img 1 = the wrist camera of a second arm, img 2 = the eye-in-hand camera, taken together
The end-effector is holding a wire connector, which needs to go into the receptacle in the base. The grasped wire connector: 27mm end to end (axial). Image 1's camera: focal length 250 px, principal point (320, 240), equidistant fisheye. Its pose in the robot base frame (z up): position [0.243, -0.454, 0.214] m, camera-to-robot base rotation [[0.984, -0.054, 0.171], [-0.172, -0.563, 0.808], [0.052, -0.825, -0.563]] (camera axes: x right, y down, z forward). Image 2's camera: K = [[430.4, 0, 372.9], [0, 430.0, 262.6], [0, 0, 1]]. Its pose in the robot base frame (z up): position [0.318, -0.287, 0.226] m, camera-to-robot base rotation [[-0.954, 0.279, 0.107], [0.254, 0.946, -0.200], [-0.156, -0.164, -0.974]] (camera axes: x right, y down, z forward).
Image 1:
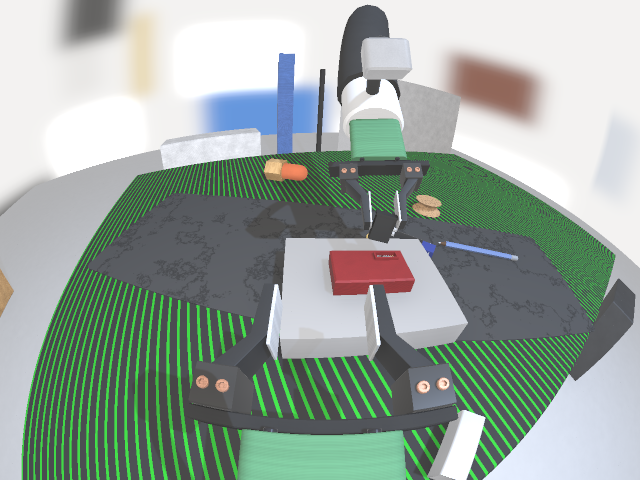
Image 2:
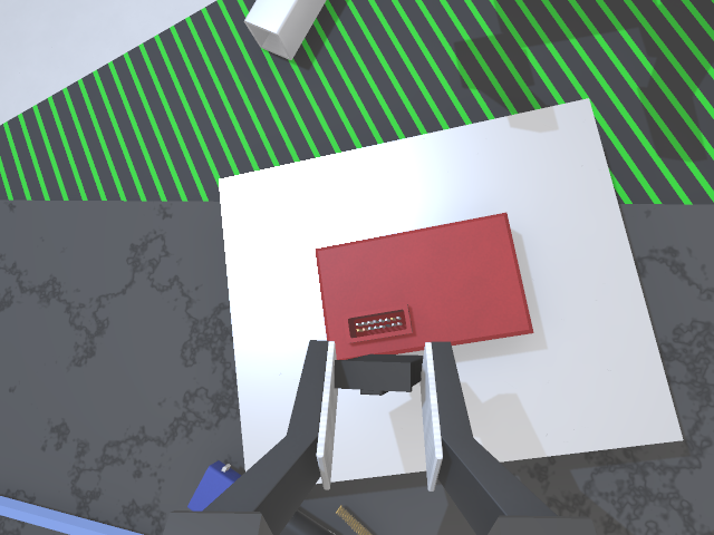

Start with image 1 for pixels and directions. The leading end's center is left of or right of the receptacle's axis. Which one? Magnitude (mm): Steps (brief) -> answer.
Leading end at (377, 239), receptacle at (386, 254)
Gap along the axis ≈ 6.5 mm
Pushed straight in, it lands at (376, 245)
Its miss has a component of 11.4 px left
Scale that way ≈ 1.09 px/mm
Offset = 11.4 / 1.09 = 10.5 mm
Final answer: Left, 10.5 mm
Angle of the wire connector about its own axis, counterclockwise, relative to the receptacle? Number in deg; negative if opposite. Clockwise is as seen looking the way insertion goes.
-9
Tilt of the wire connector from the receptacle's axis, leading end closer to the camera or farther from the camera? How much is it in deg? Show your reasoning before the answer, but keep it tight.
If it were straight, the wire connector would be seen about 58° from end-on
It's seen about 62° from end-on
Its rear end leans 62 - 58 = 4° farther from the camera, so its leading end points closer to the camera
Final answer: Closer, 4°
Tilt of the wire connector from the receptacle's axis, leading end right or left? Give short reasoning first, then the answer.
Leading end at (377, 239)
20 mm back along its center line: (384, 220)
If it were straight, that would be at (381, 220)
The difference has a component of 3.2 px right
At about 1.13 px/mm, that's 3.2 / 1.13 = 2.8 mm
Its rear end leans asin(2.8 / 20) = 8° that way, so its leading end points left
Final answer: Left
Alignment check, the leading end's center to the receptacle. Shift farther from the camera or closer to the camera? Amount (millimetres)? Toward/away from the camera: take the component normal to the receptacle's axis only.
Closer, 10.7 mm
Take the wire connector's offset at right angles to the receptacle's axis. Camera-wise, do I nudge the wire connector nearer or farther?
nearer
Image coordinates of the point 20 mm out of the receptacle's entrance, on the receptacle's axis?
(390, 235)
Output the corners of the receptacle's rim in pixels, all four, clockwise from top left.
(374, 252), (394, 252), (397, 256), (376, 256)
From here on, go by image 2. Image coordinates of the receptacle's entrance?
(376, 323)
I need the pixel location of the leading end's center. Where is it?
(397, 365)
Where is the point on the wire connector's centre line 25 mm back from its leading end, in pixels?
(373, 374)
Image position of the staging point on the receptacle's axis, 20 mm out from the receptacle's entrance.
(366, 322)
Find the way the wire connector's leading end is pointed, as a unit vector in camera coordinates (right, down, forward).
[0.31, 0.13, 0.94]
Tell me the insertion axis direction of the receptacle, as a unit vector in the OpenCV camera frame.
[0.16, 0.16, 0.97]
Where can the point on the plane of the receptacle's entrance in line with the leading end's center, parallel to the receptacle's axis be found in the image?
(399, 363)
